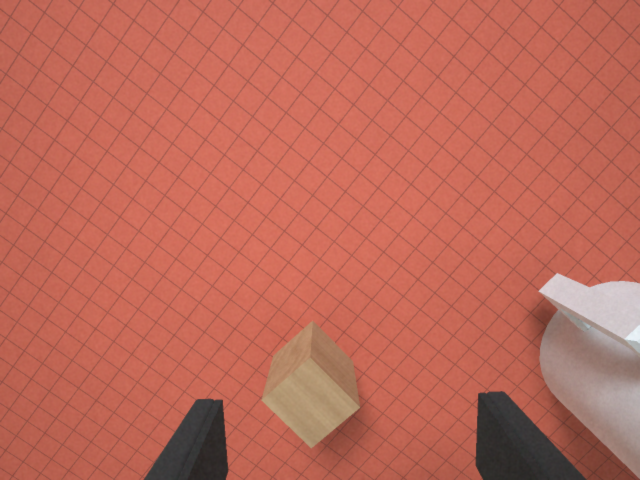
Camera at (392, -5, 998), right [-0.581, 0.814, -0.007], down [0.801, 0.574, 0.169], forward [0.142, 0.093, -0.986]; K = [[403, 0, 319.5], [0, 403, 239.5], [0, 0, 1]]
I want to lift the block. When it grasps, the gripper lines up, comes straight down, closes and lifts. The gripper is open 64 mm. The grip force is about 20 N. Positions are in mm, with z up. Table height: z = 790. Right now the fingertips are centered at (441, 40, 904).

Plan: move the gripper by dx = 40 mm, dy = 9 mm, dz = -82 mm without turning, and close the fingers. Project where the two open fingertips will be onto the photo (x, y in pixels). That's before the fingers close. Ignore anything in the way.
(236, 393) and (371, 390)

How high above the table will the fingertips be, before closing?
32 mm

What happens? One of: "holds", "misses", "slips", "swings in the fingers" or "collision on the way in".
holds

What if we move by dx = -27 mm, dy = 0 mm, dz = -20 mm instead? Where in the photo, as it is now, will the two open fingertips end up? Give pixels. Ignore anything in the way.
(292, 323) and (509, 317)
